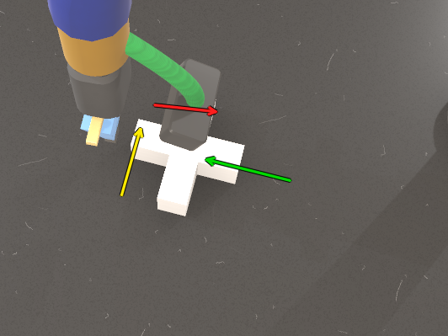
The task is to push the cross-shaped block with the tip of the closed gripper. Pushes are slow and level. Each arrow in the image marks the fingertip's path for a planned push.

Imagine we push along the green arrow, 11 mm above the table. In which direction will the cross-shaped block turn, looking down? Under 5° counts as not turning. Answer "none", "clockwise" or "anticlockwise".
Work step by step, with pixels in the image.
The push goes from [289, 180] to [206, 159].
In the image, it goes mostly left.
The center of mass is at [187, 151].
The push's line passes through the center of mass.
Pushing left, through the center of mass, slides it with almost no turn.
Answer: none
